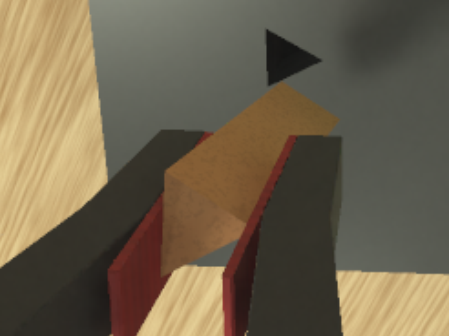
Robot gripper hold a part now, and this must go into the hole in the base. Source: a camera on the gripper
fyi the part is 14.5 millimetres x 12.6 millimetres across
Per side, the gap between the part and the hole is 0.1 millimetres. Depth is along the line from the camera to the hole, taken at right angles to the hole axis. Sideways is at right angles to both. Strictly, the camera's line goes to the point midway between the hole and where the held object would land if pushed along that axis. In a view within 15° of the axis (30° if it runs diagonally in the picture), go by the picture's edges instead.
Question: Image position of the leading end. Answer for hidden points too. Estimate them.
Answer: [300, 117]

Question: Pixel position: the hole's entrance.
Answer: [285, 58]

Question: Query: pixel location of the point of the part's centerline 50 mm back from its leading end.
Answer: [210, 208]

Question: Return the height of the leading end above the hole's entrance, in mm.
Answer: 19.2 mm

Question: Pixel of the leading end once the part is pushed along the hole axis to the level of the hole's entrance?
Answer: [318, 73]

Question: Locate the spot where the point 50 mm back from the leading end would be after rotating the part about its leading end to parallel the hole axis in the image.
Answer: [223, 299]

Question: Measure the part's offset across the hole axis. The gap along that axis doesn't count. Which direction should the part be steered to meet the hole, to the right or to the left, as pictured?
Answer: It should be steered to the left.

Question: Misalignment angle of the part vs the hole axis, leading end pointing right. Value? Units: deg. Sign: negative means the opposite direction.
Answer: +8

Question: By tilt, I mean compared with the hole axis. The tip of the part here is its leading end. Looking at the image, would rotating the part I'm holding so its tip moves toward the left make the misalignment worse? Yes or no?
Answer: No

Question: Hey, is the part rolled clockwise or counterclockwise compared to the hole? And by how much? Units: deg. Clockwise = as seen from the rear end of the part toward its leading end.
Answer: 0°

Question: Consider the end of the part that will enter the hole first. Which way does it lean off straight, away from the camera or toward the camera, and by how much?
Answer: Away from the camera, 14°
